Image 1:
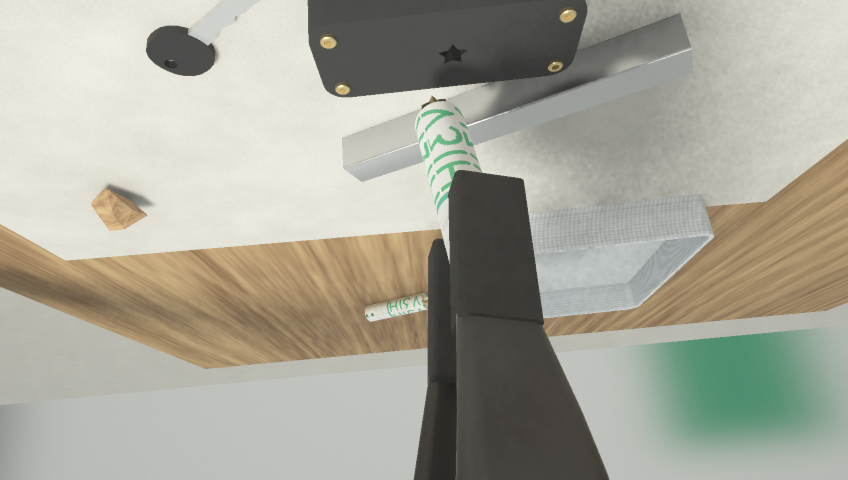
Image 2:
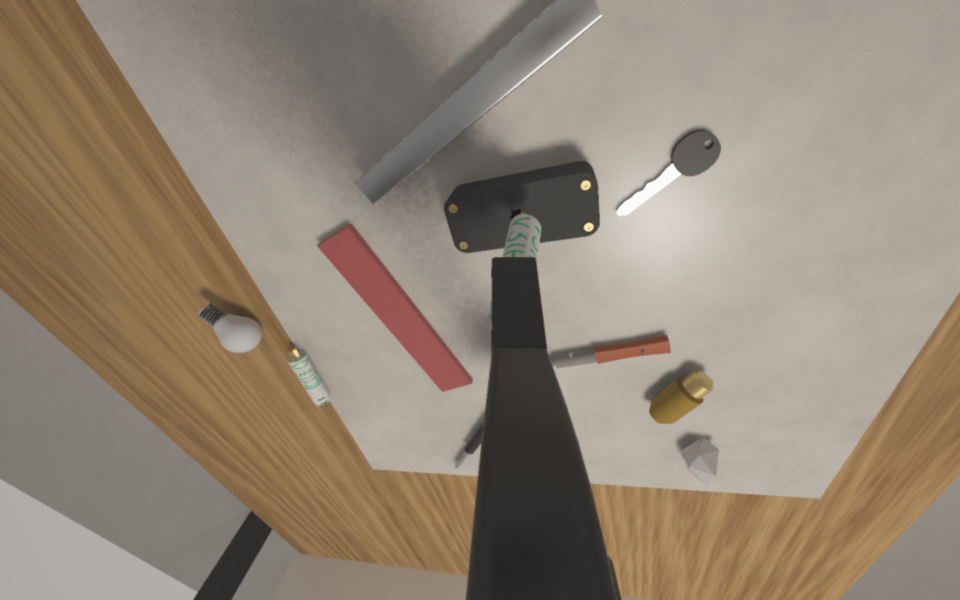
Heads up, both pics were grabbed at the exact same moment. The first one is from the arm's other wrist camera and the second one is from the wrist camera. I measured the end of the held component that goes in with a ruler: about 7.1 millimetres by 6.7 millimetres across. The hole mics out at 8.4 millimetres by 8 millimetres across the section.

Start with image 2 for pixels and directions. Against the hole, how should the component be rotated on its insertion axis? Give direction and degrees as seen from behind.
Clockwise 6°
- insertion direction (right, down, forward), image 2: [0.17, -0.57, 0.80]

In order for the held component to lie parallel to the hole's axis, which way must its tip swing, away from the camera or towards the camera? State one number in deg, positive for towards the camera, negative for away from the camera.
-16

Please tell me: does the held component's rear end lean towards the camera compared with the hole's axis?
no

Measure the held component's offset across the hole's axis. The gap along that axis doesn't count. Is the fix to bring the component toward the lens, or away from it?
Away from the lens, 5 mm.

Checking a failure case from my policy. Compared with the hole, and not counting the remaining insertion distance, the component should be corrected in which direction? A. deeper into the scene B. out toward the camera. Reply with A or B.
A
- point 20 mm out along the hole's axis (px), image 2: [512, 232]
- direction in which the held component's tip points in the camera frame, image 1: [-0.18, -0.79, 0.59]
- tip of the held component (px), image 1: [433, 104]
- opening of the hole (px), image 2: [516, 215]
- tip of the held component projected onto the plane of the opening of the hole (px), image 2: [529, 206]
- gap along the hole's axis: 14 mm

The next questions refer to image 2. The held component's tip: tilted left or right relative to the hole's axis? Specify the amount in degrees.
1° right
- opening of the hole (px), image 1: [452, 54]
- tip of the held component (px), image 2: [527, 217]
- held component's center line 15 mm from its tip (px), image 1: [444, 141]
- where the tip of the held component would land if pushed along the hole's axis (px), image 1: [429, 65]

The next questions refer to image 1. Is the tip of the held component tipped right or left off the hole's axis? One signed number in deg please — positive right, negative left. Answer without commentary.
-7
